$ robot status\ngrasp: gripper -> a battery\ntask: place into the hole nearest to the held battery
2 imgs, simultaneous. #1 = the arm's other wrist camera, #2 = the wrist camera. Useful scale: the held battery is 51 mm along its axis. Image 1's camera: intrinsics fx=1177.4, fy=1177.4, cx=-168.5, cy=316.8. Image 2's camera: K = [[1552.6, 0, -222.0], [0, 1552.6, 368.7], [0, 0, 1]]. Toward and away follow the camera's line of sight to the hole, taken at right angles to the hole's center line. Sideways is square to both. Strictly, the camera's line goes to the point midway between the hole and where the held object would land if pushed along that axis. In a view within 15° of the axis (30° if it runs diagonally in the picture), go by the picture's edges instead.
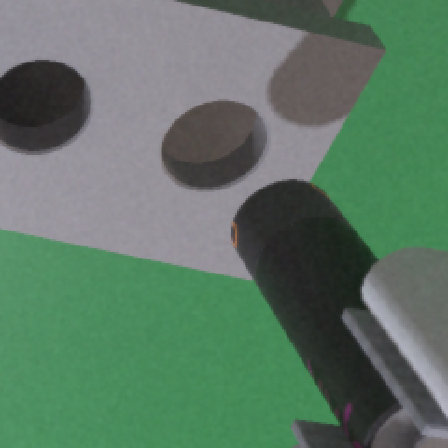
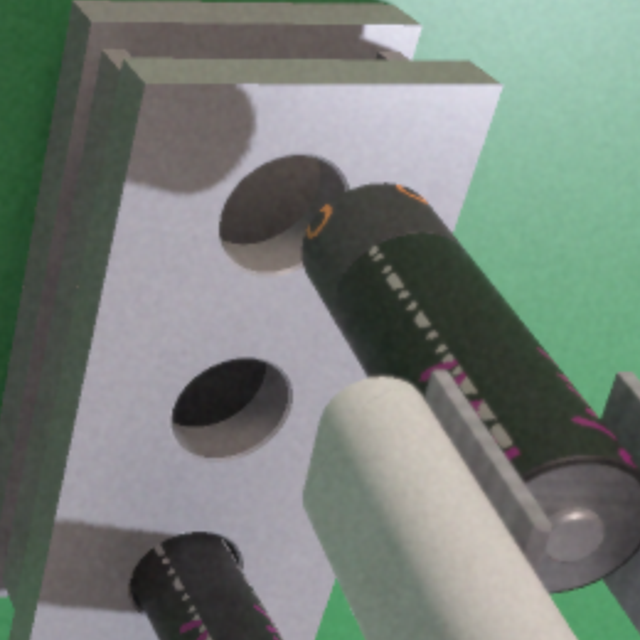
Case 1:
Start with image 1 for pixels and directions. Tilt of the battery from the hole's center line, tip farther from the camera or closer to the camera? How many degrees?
Farther, 6°
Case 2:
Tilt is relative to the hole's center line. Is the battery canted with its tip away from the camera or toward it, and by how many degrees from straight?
Tip away from the camera, 6°
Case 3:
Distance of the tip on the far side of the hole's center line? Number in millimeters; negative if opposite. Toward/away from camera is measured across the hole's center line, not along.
4
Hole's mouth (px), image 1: [214, 146]
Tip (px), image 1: [281, 223]
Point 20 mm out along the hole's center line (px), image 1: [243, 223]
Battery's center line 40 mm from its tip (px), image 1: [395, 388]
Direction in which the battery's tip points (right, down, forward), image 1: [0.00, -0.54, 0.84]
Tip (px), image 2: [367, 241]
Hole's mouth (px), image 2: [284, 216]
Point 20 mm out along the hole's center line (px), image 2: [360, 302]
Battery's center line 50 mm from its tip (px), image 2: [566, 529]
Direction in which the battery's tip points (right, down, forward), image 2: [0.00, -0.54, 0.84]
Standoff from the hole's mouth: 18 mm
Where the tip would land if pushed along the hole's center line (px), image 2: [298, 168]
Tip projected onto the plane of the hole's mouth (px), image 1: [252, 155]
